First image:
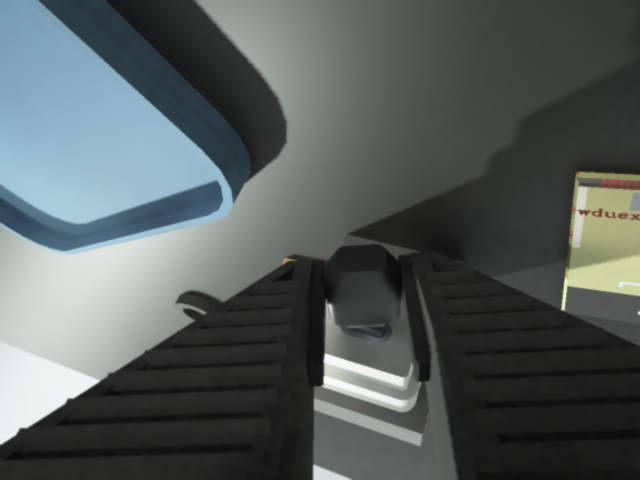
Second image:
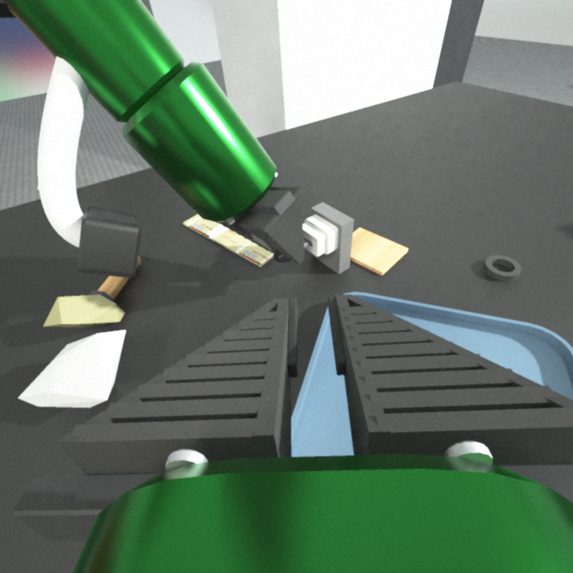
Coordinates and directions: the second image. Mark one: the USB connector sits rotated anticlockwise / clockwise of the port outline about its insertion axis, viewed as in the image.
anticlockwise
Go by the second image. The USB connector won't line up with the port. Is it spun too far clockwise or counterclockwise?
It's spun 21° too far counterclockwise.
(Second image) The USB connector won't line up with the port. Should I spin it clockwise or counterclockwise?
Spin it 21° clockwise.
